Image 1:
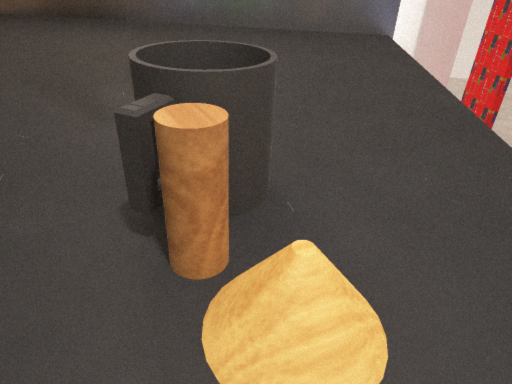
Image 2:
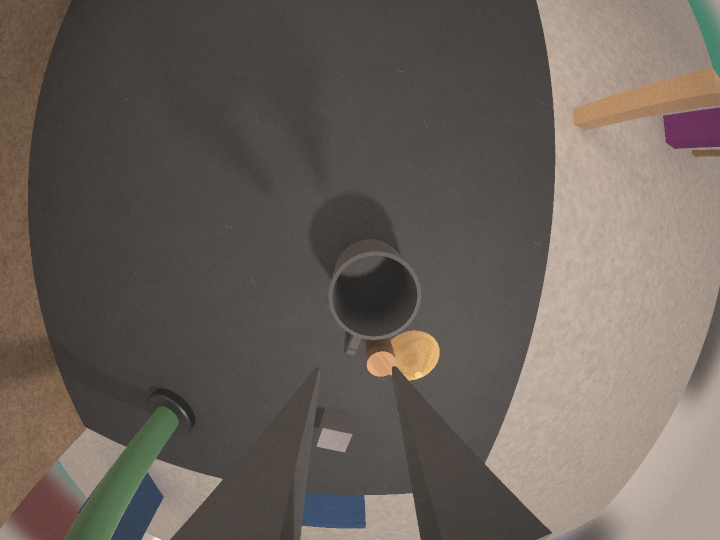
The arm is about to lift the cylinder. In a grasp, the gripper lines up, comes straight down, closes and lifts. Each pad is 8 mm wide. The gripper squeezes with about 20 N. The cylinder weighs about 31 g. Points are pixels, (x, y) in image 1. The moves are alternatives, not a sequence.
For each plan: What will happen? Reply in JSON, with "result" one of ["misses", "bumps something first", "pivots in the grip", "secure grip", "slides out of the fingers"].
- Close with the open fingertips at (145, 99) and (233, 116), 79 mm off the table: {"result": "misses"}
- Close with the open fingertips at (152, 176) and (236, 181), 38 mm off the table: {"result": "bumps something first"}
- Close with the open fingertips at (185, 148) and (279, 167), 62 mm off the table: {"result": "bumps something first"}
